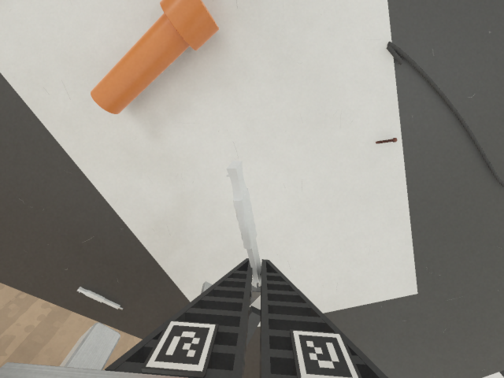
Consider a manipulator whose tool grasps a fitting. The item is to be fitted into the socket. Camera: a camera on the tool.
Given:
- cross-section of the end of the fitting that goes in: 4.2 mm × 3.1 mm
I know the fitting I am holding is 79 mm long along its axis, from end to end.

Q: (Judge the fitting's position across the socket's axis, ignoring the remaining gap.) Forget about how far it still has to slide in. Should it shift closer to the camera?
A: No

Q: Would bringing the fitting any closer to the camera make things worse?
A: Yes

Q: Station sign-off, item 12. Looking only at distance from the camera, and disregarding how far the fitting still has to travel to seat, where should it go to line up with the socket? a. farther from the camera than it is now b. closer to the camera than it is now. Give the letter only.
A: a

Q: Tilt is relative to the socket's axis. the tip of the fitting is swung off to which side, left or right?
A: right

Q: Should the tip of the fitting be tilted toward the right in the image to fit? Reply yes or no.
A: no
